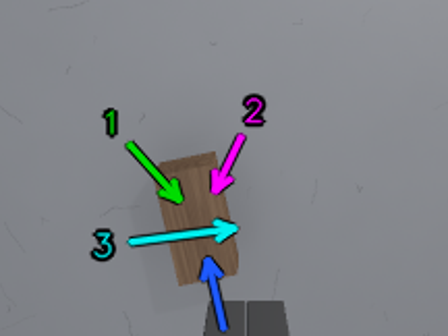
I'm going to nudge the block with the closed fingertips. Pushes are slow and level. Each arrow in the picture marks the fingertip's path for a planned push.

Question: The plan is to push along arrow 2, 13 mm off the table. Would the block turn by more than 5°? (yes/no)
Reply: yes
